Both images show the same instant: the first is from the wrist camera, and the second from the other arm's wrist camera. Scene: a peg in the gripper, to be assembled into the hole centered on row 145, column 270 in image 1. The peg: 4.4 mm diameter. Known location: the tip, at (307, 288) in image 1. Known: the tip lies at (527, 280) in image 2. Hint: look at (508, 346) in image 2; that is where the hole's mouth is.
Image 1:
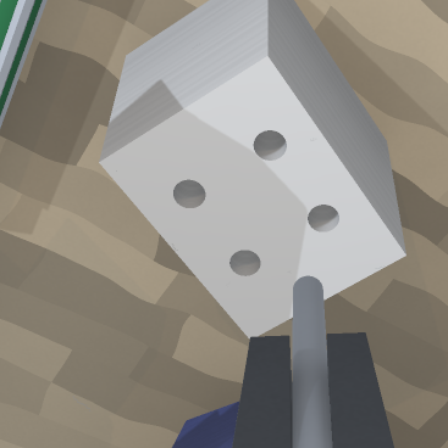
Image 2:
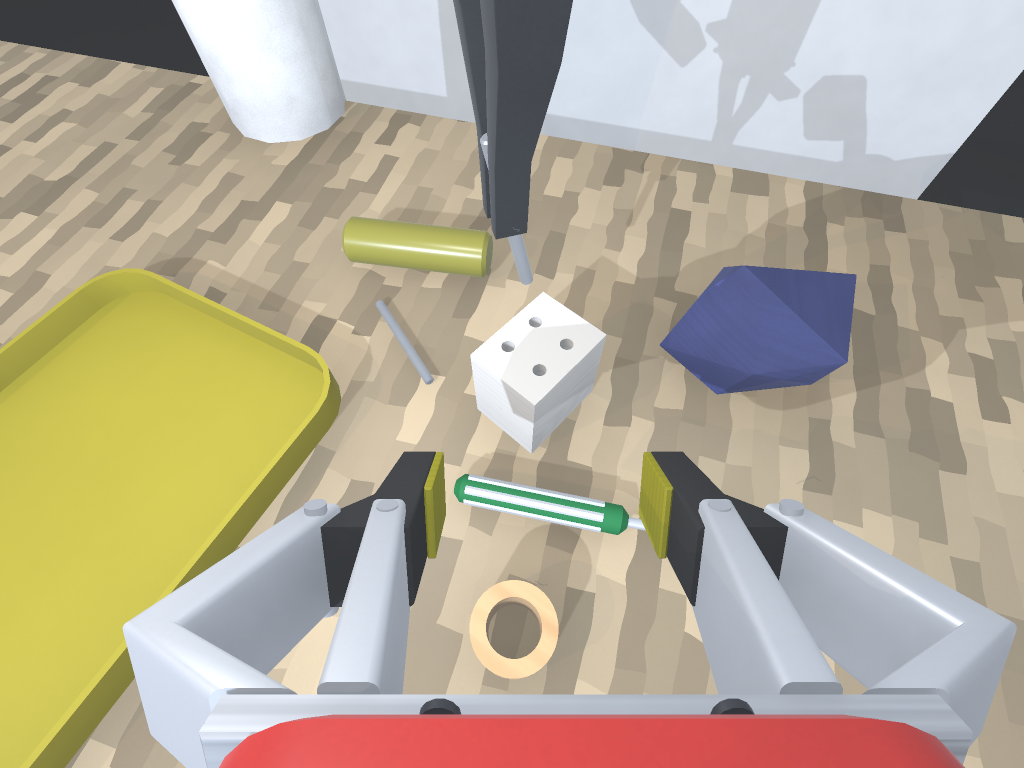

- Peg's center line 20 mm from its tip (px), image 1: (309, 345)
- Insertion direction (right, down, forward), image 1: [-0.05, -0.63, 0.78]
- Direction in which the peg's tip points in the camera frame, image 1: [-0.04, -0.46, 0.89]
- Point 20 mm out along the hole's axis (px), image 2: (507, 313)
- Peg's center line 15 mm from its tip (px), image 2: (519, 251)
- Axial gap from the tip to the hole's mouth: 28.9 mm
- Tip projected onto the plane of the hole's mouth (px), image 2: (525, 331)
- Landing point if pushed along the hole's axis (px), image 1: (303, 192)

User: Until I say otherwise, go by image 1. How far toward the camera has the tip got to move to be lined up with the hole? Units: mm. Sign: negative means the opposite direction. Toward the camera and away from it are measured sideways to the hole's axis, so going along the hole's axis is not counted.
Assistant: +8.6

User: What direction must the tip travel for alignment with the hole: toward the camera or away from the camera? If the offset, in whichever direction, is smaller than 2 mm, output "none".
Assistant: Toward

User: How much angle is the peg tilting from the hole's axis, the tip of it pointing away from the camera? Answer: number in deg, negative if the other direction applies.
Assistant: +12
